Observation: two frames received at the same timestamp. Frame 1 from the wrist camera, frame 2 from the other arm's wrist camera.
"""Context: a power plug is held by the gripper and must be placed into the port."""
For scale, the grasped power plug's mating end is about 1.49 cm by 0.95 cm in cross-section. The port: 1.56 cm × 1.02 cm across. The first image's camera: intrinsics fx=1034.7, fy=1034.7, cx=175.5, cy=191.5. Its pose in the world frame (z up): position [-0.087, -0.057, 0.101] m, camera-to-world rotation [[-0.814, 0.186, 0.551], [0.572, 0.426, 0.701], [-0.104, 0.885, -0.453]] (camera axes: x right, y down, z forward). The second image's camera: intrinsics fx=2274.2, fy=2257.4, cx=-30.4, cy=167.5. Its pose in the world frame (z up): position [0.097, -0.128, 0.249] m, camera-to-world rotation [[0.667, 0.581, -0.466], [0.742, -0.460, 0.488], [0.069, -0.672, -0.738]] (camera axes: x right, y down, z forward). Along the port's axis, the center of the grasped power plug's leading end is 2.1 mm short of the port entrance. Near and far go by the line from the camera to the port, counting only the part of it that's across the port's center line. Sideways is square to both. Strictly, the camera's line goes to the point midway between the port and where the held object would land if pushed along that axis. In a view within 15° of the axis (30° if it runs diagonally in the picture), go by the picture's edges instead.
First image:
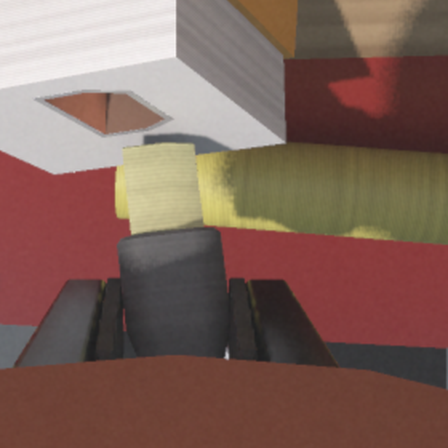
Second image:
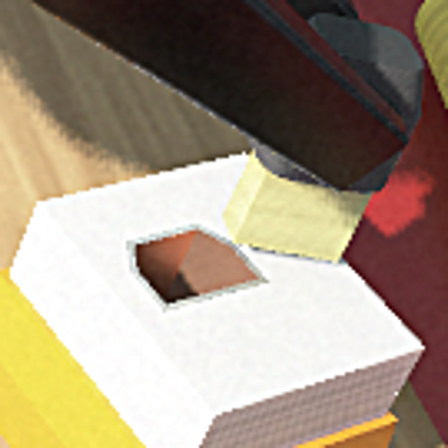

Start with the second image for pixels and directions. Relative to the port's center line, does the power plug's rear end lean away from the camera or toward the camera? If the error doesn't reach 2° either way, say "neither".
Away
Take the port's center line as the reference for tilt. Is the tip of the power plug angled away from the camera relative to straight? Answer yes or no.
no
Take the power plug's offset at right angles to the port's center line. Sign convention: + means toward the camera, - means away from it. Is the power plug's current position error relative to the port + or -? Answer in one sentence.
The error is -.
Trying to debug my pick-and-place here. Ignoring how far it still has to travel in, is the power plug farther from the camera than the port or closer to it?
Farther
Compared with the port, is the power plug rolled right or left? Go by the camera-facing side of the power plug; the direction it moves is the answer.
Left
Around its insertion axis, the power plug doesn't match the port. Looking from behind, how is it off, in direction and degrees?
Clockwise by 26°
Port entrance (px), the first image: (110, 112)
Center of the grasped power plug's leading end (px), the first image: (158, 155)
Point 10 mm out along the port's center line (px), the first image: (109, 188)
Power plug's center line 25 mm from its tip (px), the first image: (179, 337)
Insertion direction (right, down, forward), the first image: [0.00, -0.97, 0.25]
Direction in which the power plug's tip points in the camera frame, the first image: [-0.12, -0.98, 0.19]
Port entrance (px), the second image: (189, 264)
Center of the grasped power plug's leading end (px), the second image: (275, 231)
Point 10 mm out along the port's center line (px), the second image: (216, 206)
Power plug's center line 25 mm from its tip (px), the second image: (353, 72)
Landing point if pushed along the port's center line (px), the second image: (269, 242)
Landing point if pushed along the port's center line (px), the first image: (158, 141)
